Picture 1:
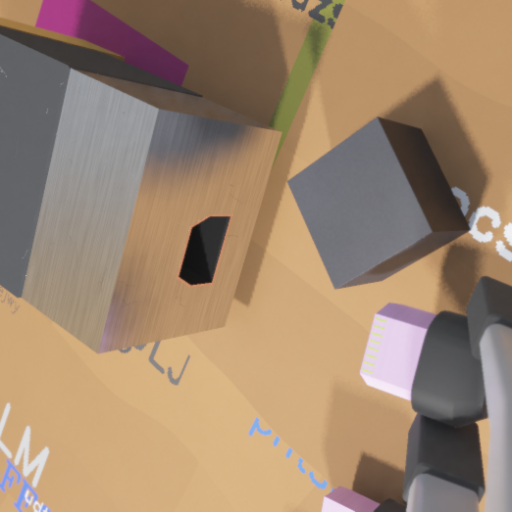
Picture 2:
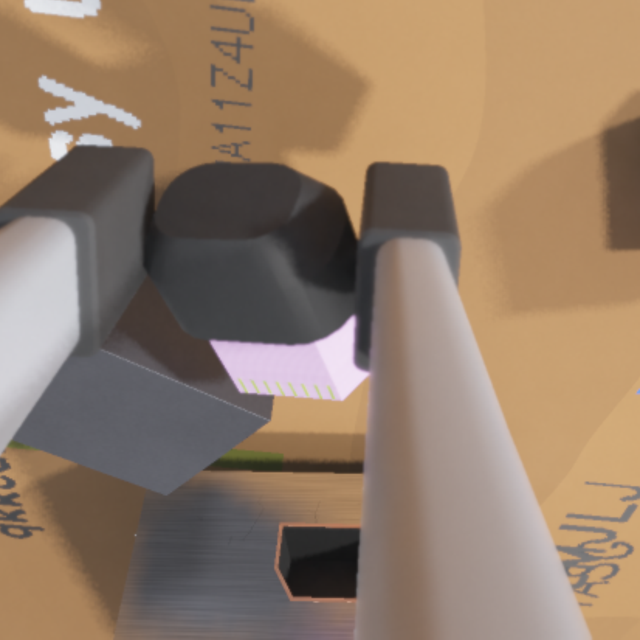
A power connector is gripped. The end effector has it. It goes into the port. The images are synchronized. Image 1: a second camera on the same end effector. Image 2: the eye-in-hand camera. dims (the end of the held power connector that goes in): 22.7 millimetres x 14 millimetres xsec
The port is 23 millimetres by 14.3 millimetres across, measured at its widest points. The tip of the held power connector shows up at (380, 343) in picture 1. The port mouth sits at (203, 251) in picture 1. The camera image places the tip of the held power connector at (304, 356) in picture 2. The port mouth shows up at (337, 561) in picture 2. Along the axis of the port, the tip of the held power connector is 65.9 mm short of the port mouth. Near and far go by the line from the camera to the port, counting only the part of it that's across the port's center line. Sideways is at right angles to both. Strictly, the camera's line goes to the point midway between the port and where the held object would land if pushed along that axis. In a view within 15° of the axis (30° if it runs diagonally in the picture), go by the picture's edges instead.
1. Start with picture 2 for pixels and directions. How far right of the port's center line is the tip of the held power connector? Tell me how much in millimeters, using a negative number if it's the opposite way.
-0.5
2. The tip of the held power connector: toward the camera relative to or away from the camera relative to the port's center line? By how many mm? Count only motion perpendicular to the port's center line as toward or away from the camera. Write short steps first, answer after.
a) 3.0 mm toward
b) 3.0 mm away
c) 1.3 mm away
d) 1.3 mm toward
Picture 2: tip at (304, 356), port at (337, 561)
Picture 1: tip at (380, 343), port at (203, 251)
Let g be the gap along the axis, d the offset away from picture 2's camera, and s the offset to the right in picture 2
s ≈ -0.5 mm
In picture 2 it looks 29.2 mm out along the axis: 0.4 g + 0.91 d = 29.2
In picture 1 it looks 51.0 mm out along the axis: 0.75 g + 0.52 d + 0.4 s = 51.0
Solving: g = 66.2 mm, d = 3.0 mm
Final answer: b
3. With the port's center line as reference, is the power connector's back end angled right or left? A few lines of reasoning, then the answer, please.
Tip at (304, 356)
30 mm back along its center line: (238, 222)
If it were straight, that would be at (283, 218)
The difference has a component of 45.2 px left
At about 8.01 px/mm, that's 45.2 / 8.01 = 5.6 mm
Its back end leans asin(5.6 / 30) = 11° that way, so its tip points right
Final answer: Left
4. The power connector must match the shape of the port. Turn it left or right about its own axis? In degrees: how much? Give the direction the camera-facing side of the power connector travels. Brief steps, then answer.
Across its tip, its midline runs from (234, 351) to (376, 361)
Matched to the port, that would run from (231, 363) to (378, 349)
So it's rolled about 11° left
Final answer: Right, 11°
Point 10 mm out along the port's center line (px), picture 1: (226, 264)
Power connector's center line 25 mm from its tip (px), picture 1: (463, 370)
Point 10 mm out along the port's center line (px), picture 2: (333, 539)
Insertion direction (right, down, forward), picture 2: [0.02, 0.68, 0.73]
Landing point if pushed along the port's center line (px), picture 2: (332, 548)
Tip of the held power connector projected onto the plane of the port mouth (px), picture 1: (211, 247)
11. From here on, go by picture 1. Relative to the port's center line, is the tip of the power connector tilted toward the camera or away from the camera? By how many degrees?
Away, 5°
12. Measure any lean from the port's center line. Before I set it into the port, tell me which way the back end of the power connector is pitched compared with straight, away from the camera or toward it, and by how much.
Toward the camera by 5°
